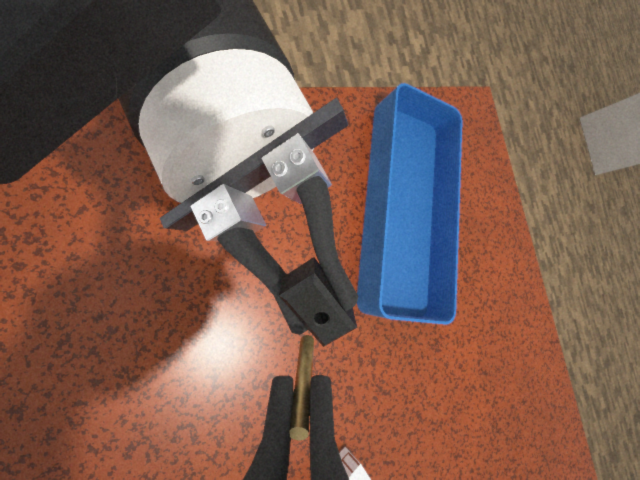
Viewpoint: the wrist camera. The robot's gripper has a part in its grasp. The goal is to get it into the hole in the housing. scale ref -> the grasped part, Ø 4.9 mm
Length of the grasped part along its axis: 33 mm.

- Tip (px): (307, 340)
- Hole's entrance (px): (321, 319)
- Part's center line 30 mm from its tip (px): (299, 423)
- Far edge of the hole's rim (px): (321, 325)
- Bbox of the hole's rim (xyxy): [314, 313, 328, 325]
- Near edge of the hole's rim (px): (321, 313)
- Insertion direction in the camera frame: [-0.03, -0.35, 0.94]
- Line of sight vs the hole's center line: 36°
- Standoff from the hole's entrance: 6 mm
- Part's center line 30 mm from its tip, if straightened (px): (305, 420)
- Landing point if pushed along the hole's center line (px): (307, 330)

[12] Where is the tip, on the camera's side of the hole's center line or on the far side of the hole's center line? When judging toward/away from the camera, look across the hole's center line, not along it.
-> Far side

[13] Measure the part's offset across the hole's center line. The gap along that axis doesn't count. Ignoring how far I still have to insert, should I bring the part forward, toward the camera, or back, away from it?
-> I should bring it forward.

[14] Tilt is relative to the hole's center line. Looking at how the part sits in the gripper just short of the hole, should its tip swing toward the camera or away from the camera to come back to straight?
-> Its tip should swing 2° away from the camera.

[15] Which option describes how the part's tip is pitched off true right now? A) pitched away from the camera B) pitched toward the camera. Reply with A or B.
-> B

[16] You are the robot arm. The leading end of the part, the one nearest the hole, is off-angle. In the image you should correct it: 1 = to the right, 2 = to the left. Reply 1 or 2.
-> 2

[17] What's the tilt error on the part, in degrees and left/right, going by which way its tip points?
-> 3° right
